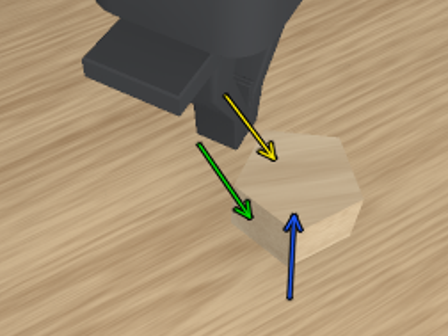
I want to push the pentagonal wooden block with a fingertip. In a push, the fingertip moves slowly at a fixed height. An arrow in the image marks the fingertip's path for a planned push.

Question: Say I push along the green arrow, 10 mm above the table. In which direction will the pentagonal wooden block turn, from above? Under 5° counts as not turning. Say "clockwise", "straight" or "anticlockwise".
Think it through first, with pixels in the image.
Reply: The push goes from (199, 144) to (249, 217).
In the image, it goes mostly down.
The center of mass is at (295, 194).
The push's line passes left of the center of mass.
Pushing down, left of the center of mass, turns it counterclockwise.
Answer: anticlockwise
